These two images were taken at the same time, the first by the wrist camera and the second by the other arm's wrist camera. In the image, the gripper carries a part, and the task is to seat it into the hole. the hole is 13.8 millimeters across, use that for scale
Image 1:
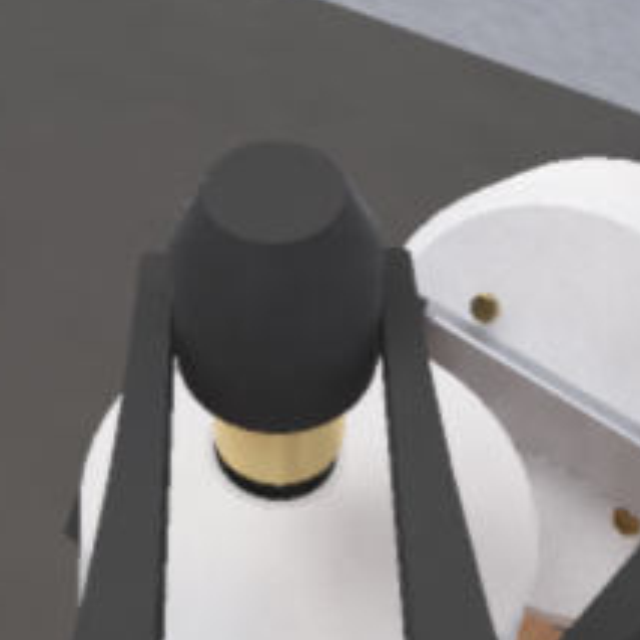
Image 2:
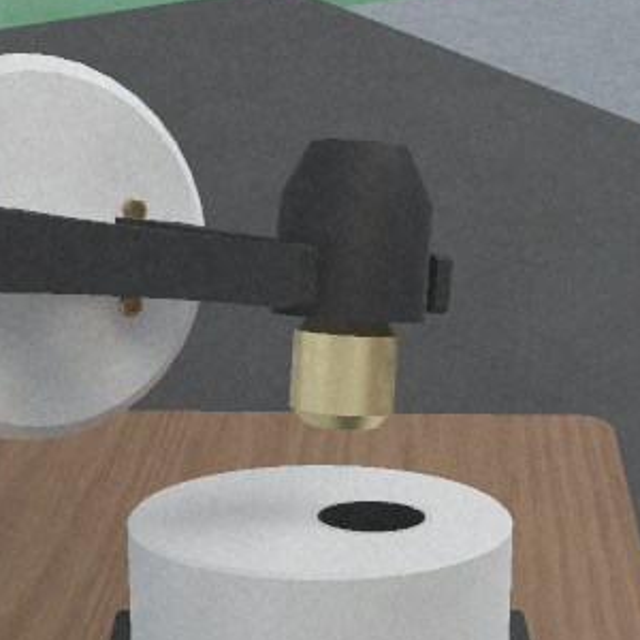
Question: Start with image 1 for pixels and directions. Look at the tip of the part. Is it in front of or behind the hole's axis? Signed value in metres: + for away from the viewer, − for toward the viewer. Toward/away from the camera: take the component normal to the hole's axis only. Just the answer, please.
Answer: -0.007

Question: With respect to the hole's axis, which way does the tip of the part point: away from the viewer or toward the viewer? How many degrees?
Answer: 1° away

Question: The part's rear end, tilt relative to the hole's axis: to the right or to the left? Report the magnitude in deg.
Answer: 5° left
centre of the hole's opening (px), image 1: (275, 447)
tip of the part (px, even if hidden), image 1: (279, 439)
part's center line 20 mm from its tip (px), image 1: (276, 308)
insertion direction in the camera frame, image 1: [-0.07, 0.81, 0.58]
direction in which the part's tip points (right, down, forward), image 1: [0.03, 0.81, 0.59]
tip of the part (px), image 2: (340, 424)
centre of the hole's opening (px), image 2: (371, 516)
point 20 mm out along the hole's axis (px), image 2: (372, 360)
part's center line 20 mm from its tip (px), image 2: (350, 270)
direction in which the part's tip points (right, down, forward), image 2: [-0.07, 0.99, 0.13]
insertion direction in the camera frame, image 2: [0.00, 0.98, 0.19]
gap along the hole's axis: 0.011 m
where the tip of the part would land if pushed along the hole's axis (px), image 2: (339, 503)
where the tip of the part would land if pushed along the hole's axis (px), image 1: (271, 503)

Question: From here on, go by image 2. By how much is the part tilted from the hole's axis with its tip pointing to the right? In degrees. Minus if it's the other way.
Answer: -4

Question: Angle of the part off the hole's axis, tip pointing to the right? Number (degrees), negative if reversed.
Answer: -4
